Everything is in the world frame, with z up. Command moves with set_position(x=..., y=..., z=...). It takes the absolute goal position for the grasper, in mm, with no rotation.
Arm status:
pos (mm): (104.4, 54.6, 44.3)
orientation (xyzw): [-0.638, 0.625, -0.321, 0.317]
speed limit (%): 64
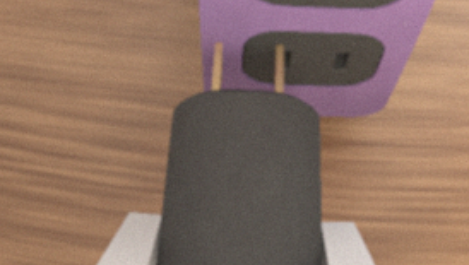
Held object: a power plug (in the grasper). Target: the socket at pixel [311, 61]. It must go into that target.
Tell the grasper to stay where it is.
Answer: set_position(x=104.4, y=54.6, z=44.3)
